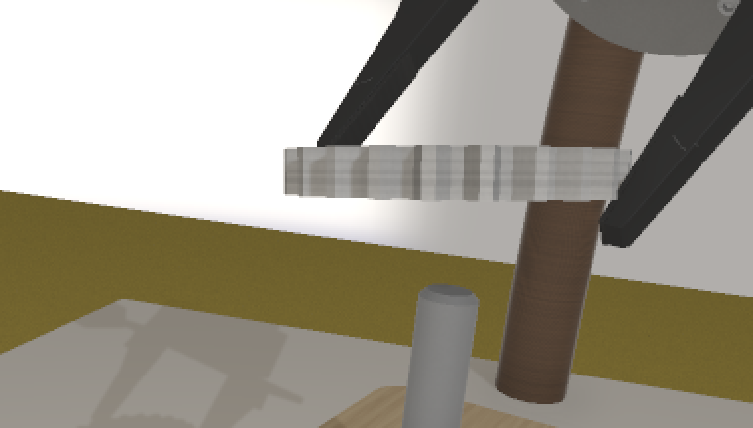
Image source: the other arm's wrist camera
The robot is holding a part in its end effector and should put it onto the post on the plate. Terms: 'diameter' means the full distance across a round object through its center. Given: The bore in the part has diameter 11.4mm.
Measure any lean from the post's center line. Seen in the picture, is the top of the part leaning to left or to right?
left
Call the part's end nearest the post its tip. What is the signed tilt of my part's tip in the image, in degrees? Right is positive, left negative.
6°
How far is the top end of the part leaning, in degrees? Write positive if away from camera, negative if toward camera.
+5°
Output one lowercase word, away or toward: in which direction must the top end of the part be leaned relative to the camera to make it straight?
toward
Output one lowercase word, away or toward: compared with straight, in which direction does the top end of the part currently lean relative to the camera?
away
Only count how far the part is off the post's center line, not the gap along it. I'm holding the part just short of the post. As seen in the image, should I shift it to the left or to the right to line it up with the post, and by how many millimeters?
To the right, 1.8 mm
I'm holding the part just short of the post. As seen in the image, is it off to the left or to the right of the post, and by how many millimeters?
To the left, 1.8 mm
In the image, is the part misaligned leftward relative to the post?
Yes
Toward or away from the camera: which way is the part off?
Toward the camera
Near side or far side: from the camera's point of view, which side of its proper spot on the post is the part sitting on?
Near side
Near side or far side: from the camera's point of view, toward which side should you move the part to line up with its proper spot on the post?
Far side
